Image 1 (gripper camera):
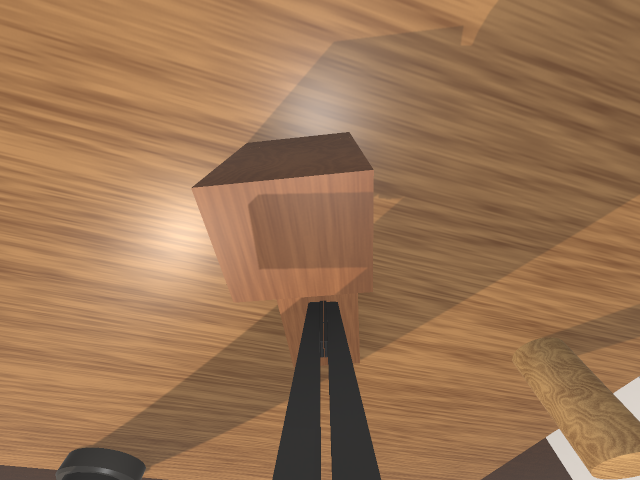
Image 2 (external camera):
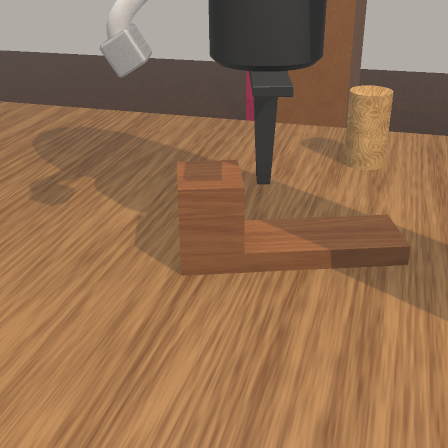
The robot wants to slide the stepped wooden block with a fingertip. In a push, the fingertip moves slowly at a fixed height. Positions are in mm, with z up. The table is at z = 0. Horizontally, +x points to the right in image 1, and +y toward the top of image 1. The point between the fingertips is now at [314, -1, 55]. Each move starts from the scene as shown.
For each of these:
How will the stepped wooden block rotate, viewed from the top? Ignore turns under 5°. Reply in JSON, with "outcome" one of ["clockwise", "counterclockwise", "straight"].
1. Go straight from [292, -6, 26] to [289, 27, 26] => {"outcome": "clockwise"}
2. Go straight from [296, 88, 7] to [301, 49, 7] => {"outcome": "straight"}
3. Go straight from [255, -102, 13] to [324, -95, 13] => {"outcome": "counterclockwise"}
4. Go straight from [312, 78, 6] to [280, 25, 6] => {"outcome": "counterclockwise"}
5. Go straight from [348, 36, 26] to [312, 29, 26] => {"outcome": "counterclockwise"}
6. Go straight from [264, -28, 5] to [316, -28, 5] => {"outcome": "counterclockwise"}
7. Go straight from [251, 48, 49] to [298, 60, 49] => {"outcome": "clockwise"}
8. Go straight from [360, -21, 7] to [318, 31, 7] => {"outcome": "counterclockwise"}
